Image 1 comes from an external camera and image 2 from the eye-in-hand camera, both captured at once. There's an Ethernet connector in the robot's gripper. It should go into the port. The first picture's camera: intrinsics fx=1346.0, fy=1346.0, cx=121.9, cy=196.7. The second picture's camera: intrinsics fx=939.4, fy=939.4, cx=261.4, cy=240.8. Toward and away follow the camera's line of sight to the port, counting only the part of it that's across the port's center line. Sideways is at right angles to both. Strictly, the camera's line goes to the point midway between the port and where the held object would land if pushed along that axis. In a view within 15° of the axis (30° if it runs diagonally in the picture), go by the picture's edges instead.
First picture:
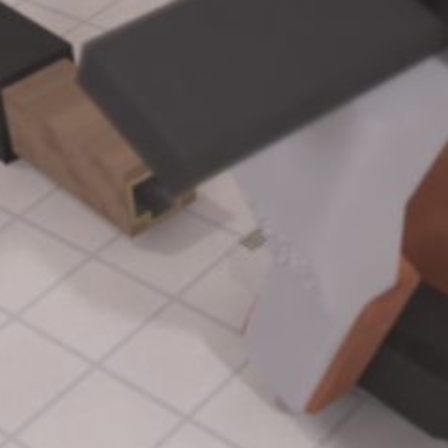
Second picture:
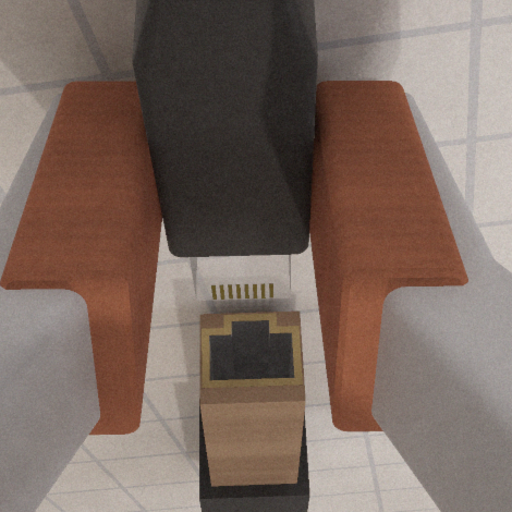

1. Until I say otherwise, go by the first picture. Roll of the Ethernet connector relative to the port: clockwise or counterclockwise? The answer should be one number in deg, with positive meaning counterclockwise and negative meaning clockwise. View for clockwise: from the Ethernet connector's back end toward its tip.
-1
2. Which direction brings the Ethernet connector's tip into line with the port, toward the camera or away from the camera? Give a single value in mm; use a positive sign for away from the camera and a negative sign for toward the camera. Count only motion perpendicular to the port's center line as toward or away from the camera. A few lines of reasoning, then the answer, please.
The first picture: tip at (253, 244), port at (160, 187)
The second picture: tip at (243, 277), port at (251, 356)
Let g be the gap along the axis, d the offset away from the first picture's camera, and s the offset downward in the first picture
s ≈ -0.6 mm
In the first picture it looks 17.9 mm out along the axis: 0.76 g + 0.65 d = 17.9
In the second picture it looks -0.8 mm across the axis (right is positive): -0.61 d + 0.79 s = -0.8
Solving: g = 23.1 mm, d = 0.5 mm
Answer: -0.5
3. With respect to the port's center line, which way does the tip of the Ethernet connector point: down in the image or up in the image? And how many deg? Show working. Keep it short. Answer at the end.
Tip at (253, 244)
30 mm back along its center line: (391, 334)
If it were straight, that would be at (388, 335)
The difference has a component of 3.0 px up in the image
At about 6.69 px/mm, that's 3.0 / 6.69 = 0.4 mm
Its back end leans asin(0.4 / 30) = 1° that way, so its tip points down in the image
Answer: 1 degree down
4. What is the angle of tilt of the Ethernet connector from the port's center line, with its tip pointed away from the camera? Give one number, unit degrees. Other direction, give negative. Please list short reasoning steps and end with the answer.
Tip at (253, 244)
30 mm back along its center line: (391, 334)
If it were straight, that would be at (388, 335)
The difference has a component of 1.3 px away from the camera
At about 3.35 px/mm, that's 1.3 / 3.35 = 0.4 mm
Its back end leans asin(0.4 / 30) = 1° that way, so its tip points toward the camera
Answer: -1
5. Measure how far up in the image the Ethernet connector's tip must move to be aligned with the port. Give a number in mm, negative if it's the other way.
-0.6
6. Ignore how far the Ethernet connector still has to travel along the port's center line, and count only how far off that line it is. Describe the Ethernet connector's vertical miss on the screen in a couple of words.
Too far up
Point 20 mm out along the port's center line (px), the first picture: (236, 238)
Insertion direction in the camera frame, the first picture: [-0.61, -0.43, 0.67]
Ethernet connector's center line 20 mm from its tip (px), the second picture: (236, 184)
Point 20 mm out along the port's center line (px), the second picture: (250, 289)
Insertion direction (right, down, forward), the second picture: [0.00, 0.53, 0.85]
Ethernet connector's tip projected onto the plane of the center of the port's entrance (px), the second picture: (245, 356)
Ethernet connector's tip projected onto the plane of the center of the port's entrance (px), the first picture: (164, 185)
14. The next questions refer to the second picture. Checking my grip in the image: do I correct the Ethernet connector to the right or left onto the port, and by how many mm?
Right, 0.8 mm
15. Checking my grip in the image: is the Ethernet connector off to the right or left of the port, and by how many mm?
Left, 0.8 mm
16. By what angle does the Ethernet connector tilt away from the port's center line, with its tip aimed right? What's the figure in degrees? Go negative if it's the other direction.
1
